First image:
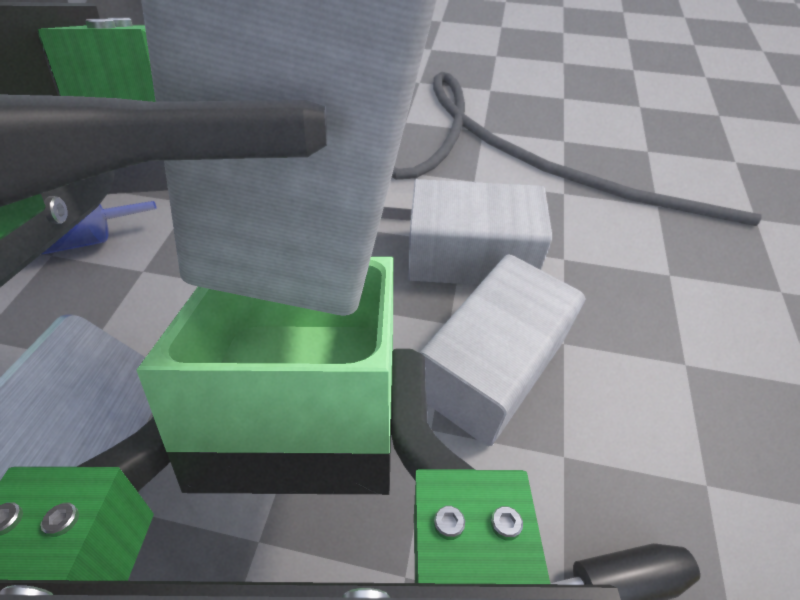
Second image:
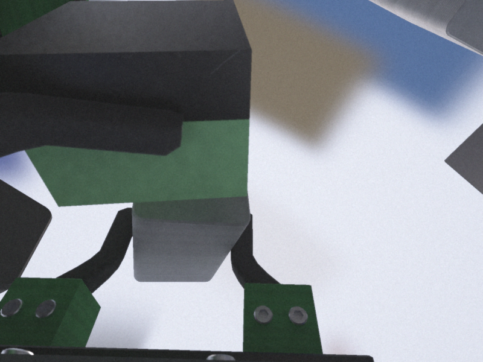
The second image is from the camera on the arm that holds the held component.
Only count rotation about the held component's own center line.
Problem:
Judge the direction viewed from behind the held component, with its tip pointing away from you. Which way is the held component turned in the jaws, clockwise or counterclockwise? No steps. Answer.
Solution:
clockwise
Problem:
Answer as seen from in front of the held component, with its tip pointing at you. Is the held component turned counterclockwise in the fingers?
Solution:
yes
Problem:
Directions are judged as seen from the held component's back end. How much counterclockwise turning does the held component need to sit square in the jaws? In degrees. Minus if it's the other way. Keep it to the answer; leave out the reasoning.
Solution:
+6
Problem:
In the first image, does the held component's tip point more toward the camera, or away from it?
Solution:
away
